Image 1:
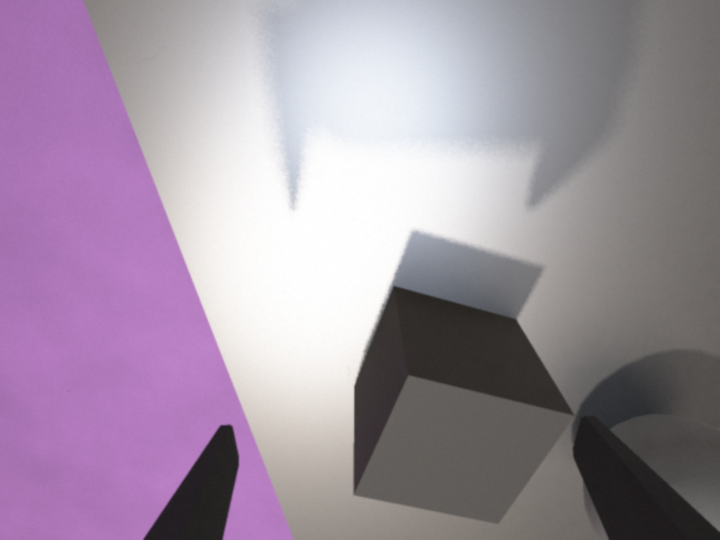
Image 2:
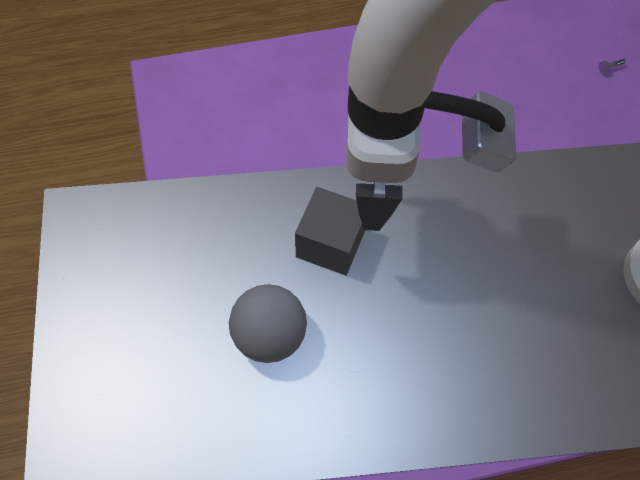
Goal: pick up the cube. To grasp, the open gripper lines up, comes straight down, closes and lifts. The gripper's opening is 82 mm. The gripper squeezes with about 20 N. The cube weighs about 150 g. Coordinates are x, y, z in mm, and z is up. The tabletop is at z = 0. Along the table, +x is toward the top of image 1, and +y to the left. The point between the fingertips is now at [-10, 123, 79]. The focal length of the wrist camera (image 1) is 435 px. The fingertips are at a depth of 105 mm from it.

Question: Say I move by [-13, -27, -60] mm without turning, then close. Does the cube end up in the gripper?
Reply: Yes
